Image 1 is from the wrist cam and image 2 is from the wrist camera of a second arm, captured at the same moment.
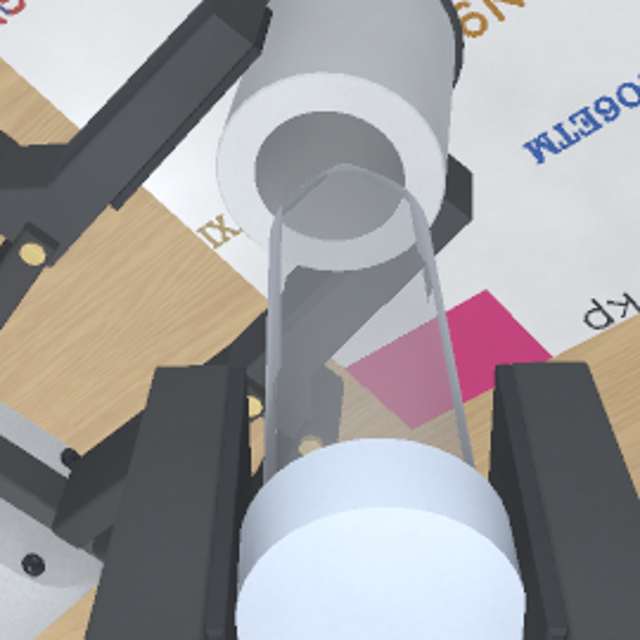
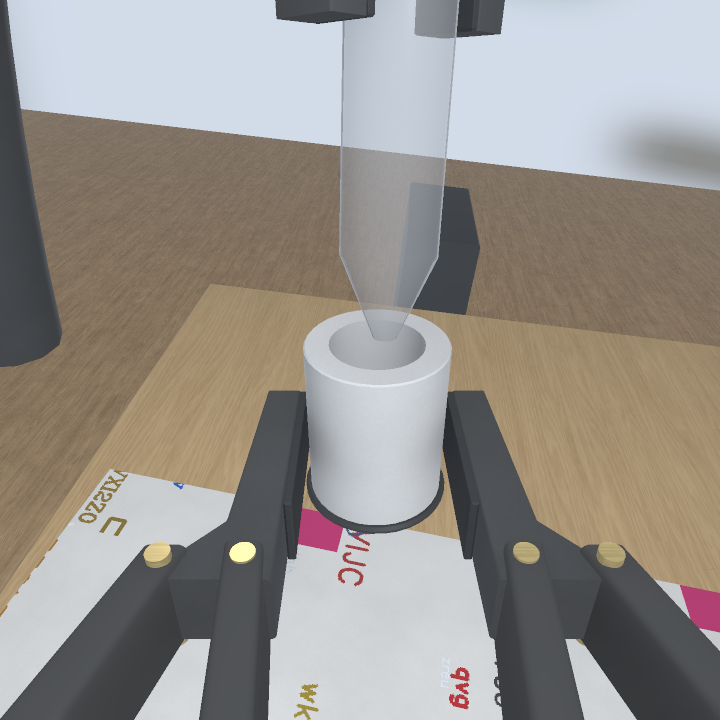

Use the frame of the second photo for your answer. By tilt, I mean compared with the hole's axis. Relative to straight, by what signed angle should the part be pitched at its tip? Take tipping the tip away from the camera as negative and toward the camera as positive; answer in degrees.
-10°

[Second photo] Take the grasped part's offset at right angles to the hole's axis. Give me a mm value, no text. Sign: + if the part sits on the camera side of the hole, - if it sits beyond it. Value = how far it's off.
-2

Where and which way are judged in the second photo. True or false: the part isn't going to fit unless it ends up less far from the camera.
True

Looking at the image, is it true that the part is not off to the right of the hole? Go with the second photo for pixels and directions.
No

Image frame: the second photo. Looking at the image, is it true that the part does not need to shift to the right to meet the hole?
Yes
